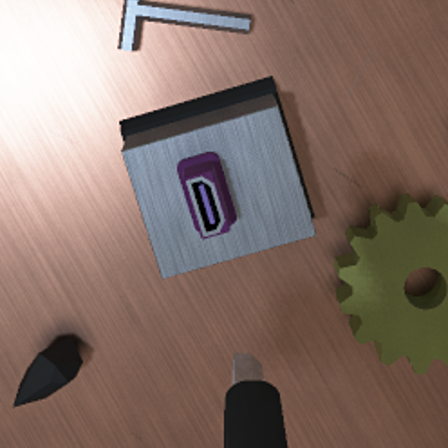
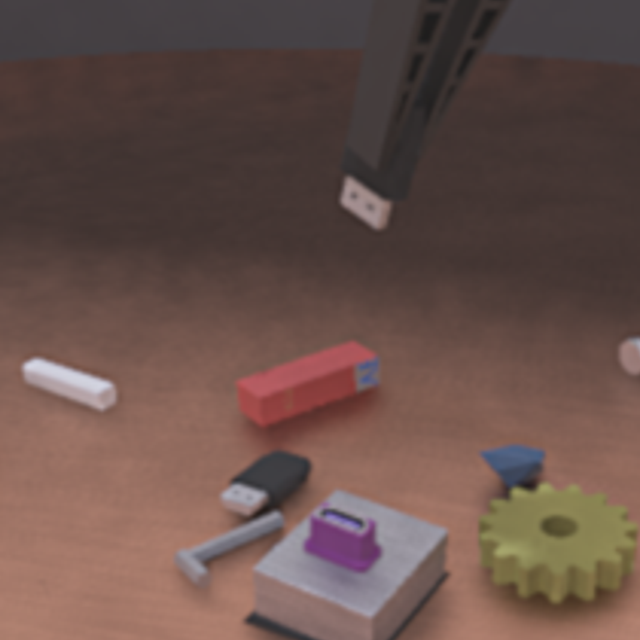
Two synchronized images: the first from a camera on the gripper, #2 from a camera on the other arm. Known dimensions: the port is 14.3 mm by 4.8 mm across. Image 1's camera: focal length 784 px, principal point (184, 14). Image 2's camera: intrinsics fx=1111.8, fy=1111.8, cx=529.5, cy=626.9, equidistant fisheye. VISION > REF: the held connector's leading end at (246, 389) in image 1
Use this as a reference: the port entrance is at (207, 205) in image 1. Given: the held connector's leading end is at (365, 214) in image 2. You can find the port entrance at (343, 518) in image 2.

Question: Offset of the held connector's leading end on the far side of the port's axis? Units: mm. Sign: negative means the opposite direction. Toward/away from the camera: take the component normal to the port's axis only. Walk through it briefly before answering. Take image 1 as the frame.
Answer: Image 1: tip at (246, 389), port at (207, 205)
Image 2: tip at (365, 214), port at (343, 518)
Let g be the gap along the axis, d the offset away from image 1's camera, and s the offset to the right in image 1
s ≈ 5.8 mm
In image 1 it looks 28.0 mm out along the axis: 0.33 g + 0.94 d - 0.04 s = 28.0
In image 2 it looks 76.1 mm out along the axis: 0.8 g - 0.42 d + 0.43 s = 76.1
Solving: g = 91.0 mm, d = -1.9 mm
Answer: -1.9
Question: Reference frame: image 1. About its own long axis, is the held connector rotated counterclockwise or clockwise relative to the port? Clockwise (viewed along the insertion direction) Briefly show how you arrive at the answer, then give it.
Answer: Across its tip, its midline runs from (232, 389) to (260, 389)
Matched to the port, that would run from (232, 392) to (260, 385)
So it's rolled about 17° clockwise
Answer: clockwise
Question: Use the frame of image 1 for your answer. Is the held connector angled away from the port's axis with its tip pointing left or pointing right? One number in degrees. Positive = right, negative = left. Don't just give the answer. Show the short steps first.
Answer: Tip at (246, 389)
10 mm back along its center line: (251, 441)
If it were straight, that would be at (250, 429)
The difference has a component of 0.8 px right
At about 6.93 px/mm, that's 0.8 / 6.93 = 0.1 mm
Its tail end leans asin(0.1 / 10) = 1° that way, so its tip points left
Answer: -1
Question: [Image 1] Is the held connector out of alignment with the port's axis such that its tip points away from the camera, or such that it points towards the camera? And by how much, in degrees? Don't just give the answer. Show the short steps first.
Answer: Tip at (246, 389)
10 mm back along its center line: (251, 441)
If it were straight, that would be at (250, 429)
The difference has a component of 13.2 px away from the camera
At about 6.52 px/mm, that's 13.2 / 6.52 = 2.0 mm
Its tail end leans asin(2.0 / 10) = 12° that way, so its tip points towards the camera
Answer: 12° towards
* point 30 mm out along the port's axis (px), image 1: (207, 249)
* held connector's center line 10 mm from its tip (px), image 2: (373, 179)
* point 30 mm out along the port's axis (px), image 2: (345, 429)
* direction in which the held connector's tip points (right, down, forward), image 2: [-0.29, 0.63, 0.72]
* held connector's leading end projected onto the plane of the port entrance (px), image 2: (352, 506)
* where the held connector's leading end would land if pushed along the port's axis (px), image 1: (227, 197)
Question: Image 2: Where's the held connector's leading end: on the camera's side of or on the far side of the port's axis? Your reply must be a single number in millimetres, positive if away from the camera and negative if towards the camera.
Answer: 5.6
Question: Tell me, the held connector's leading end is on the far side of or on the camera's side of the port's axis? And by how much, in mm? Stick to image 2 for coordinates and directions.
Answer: 5.6 mm to the far side
